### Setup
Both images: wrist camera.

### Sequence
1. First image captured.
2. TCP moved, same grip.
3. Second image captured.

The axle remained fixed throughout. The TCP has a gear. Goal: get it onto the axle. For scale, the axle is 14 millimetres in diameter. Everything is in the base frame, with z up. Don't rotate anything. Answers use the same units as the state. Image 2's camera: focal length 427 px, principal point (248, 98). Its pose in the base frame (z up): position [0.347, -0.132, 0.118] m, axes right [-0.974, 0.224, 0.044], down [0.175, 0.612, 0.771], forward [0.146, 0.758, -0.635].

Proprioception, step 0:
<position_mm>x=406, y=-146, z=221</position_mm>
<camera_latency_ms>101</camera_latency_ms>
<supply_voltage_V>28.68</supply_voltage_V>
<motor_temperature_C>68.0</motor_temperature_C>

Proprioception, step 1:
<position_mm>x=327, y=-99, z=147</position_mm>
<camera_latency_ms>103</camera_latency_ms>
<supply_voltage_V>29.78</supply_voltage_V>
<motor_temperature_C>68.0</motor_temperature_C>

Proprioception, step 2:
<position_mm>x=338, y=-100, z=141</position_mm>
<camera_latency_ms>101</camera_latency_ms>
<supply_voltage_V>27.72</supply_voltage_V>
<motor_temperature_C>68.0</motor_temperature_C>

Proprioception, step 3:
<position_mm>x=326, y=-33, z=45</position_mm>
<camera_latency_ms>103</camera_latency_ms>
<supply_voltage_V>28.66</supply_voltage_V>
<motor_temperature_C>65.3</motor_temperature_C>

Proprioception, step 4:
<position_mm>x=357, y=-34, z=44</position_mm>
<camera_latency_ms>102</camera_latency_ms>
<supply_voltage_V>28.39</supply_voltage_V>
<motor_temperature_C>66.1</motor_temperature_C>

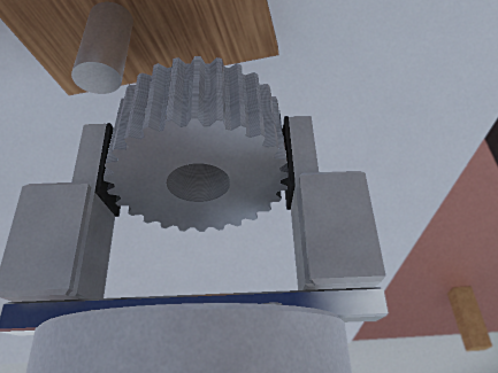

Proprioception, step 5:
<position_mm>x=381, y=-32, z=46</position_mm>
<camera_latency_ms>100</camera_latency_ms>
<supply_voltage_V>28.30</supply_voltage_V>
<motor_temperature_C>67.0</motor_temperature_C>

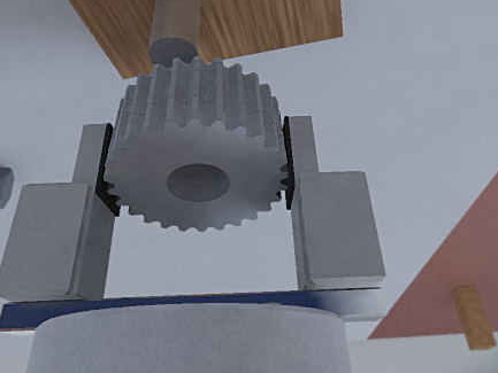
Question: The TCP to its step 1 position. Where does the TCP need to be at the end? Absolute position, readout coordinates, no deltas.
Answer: x=327, y=-99, z=147
